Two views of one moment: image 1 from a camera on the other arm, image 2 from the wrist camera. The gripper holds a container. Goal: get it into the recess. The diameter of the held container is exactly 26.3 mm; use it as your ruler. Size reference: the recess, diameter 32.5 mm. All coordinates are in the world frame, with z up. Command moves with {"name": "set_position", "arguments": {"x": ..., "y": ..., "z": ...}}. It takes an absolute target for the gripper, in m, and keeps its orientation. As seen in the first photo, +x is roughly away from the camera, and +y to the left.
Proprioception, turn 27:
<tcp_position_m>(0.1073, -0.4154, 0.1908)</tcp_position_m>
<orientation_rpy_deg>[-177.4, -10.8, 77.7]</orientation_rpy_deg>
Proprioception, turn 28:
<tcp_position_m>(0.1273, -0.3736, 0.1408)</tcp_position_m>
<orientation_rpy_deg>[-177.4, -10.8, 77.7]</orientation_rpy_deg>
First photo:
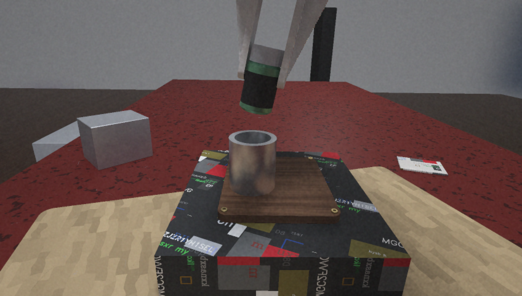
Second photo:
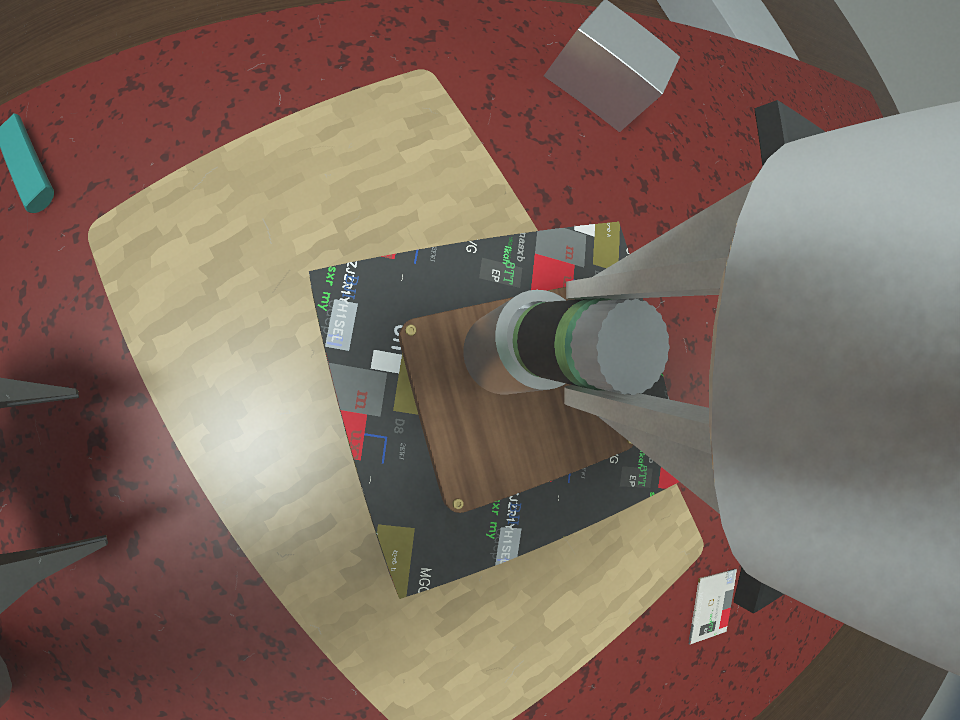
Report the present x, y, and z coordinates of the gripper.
(0.1273, -0.3736, 0.1408)
